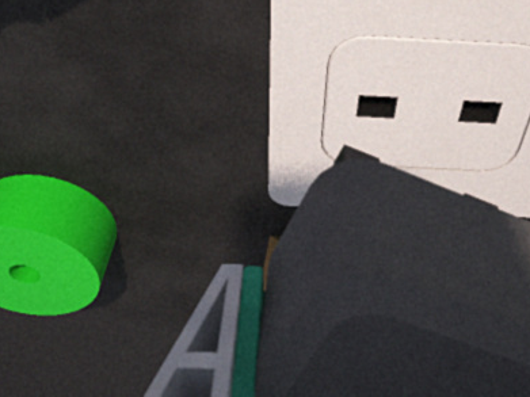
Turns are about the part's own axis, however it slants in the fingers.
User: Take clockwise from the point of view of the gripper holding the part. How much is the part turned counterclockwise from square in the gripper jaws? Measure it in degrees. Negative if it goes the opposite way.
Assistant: -23
